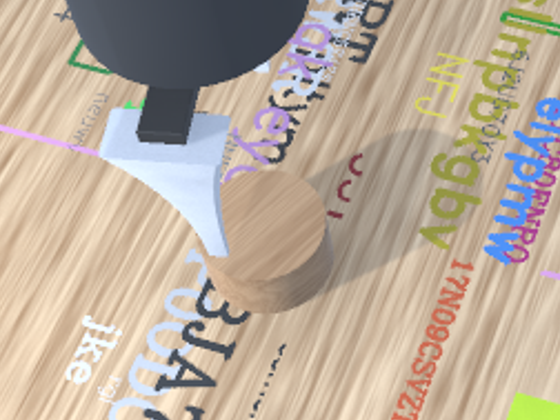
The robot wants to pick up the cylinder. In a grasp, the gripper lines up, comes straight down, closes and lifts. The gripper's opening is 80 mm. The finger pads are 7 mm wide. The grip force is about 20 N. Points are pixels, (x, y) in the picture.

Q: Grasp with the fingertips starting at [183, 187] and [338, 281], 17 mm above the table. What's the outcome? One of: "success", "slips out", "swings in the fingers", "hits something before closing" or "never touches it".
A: success
